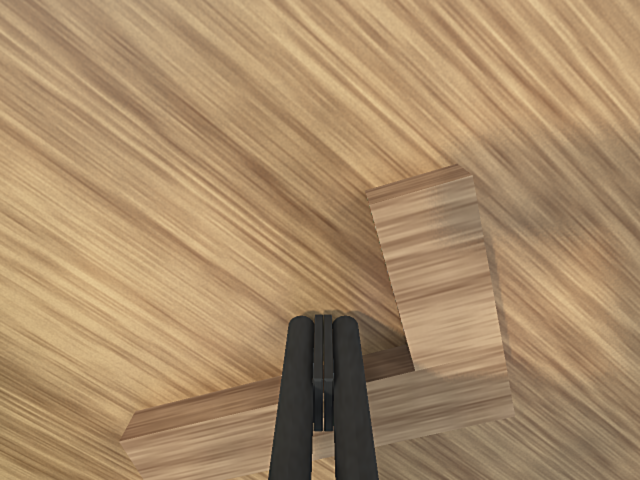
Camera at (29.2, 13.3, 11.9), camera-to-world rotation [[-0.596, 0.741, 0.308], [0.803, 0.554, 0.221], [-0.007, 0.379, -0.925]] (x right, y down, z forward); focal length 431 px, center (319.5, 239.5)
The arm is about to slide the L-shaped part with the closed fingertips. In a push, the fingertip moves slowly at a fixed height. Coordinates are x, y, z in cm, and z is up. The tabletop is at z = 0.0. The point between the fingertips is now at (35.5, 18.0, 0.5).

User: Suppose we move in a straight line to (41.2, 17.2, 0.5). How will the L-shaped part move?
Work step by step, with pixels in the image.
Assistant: The push goes from (323, 336) to (206, 433).
In the image, it goes mostly left.
The center of mass is at (346, 374).
The push's line passes above the center of mass.
Pushing left, above the center of mass, turns it counterclockwise.
Answer: It slides, and turns counterclockwise by about 10° (seen from above).

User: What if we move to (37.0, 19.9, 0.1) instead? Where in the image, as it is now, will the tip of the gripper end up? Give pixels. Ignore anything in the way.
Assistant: (341, 387)
